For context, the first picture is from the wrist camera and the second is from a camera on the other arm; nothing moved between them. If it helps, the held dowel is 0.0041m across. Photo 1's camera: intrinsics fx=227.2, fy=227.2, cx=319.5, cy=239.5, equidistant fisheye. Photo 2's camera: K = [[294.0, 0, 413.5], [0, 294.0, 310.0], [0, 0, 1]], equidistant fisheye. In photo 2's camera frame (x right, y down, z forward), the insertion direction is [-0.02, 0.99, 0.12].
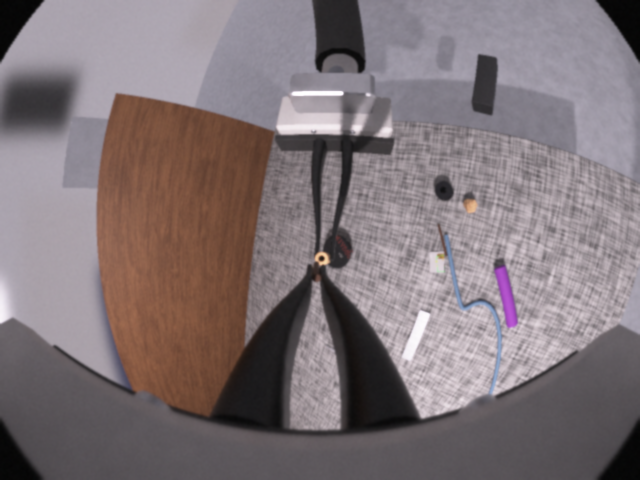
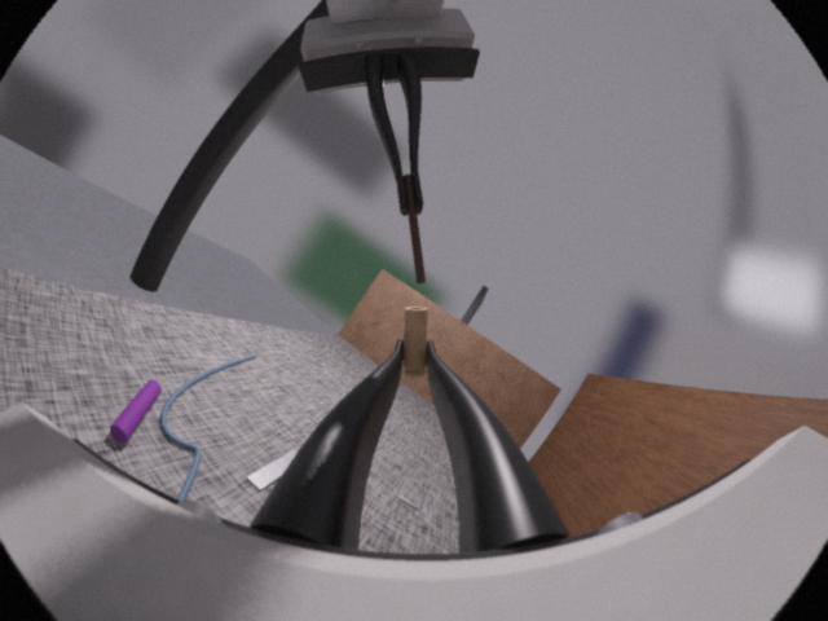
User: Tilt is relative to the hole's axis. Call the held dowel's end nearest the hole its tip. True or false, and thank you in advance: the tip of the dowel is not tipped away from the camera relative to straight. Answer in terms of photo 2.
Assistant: True
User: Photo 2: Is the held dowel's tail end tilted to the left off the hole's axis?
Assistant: Yes
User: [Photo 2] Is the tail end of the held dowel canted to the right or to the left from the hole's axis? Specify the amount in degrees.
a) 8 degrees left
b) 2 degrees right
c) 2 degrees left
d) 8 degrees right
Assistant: a
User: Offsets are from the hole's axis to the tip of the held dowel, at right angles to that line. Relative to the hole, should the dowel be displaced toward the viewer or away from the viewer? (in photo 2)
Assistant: Toward the viewer
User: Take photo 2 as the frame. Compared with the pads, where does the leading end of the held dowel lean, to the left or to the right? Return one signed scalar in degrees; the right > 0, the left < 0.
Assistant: 0
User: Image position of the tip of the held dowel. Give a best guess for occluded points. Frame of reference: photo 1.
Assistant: [316, 264]
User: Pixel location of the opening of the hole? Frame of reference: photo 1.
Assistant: [321, 258]
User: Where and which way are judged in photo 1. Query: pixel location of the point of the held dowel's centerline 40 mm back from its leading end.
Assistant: [316, 274]
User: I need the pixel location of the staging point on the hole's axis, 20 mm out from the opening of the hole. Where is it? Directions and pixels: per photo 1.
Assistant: [318, 258]
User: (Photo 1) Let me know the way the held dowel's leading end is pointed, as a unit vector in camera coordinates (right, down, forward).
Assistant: [-0.01, -0.03, 1.00]
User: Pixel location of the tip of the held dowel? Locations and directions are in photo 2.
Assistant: [421, 283]
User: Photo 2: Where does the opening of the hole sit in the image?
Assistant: [416, 308]
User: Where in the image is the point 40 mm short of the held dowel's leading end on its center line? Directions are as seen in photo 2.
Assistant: [410, 195]
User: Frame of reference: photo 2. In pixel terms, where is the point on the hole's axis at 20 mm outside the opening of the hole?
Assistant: [417, 260]
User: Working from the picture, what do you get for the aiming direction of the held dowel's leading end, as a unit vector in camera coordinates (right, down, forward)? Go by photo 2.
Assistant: [0.12, 0.99, 0.02]
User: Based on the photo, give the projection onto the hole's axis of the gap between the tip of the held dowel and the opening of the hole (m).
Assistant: 0.0104 m
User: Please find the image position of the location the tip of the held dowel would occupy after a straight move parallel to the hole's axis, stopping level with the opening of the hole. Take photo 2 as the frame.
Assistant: [420, 307]
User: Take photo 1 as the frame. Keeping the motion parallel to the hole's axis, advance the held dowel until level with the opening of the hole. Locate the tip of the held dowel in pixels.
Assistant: [318, 263]
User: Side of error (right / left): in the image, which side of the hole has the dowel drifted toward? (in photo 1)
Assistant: Left
